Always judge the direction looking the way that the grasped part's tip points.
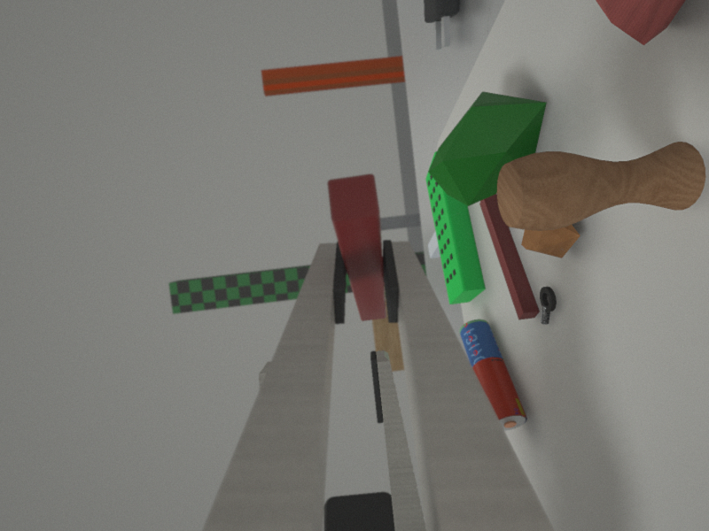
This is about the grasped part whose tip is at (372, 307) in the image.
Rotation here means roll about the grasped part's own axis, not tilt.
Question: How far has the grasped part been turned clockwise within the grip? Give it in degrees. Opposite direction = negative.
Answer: -5
